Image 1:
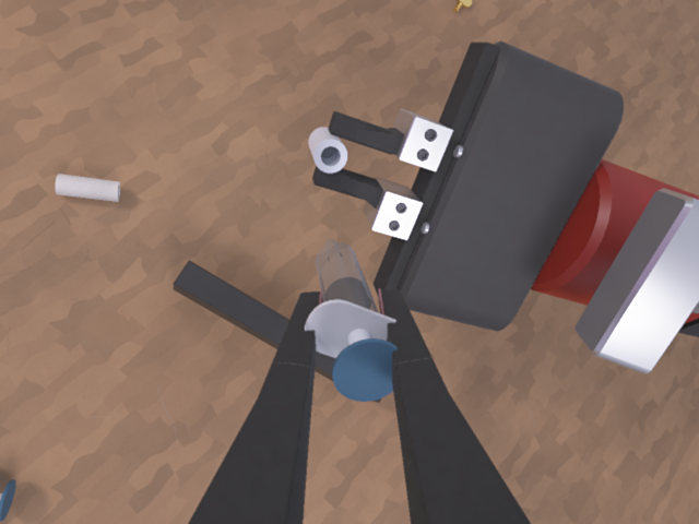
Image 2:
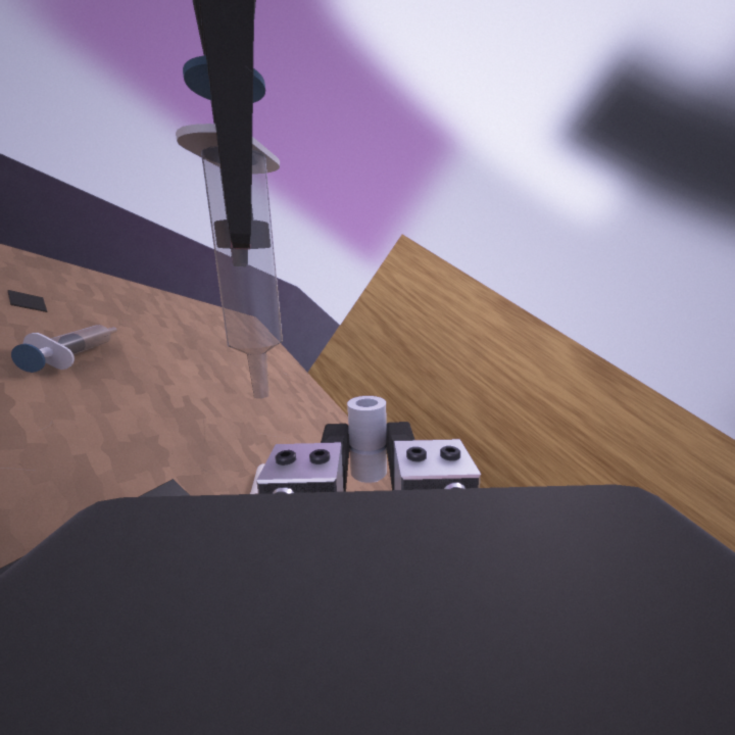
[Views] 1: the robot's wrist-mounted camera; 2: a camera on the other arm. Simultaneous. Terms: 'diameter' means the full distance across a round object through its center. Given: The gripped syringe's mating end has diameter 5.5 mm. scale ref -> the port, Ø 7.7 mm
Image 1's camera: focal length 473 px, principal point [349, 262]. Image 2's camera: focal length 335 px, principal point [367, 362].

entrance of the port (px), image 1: [330, 156]
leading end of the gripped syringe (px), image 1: [330, 243]
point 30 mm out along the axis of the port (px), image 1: [341, 177]
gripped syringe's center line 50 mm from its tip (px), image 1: [350, 308]
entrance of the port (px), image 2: [366, 402]
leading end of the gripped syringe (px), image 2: [261, 396]
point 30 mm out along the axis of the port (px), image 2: [364, 313]
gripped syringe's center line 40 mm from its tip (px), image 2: [245, 257]
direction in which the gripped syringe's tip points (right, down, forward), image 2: [0.03, 0.97, 0.26]
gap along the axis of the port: 7 mm
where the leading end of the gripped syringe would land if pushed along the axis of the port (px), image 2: [264, 417]
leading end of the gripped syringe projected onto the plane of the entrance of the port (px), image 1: [328, 236]

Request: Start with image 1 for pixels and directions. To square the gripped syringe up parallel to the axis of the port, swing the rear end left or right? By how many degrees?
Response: 0 degrees

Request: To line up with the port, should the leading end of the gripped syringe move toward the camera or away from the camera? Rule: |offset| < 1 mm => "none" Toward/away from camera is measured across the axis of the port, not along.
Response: toward

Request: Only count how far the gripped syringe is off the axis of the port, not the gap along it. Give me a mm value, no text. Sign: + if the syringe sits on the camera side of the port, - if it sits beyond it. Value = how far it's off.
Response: -31

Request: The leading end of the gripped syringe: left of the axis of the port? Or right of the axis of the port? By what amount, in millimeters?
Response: left, 12 mm

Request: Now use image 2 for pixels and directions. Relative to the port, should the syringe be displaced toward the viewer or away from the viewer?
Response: Away from the viewer
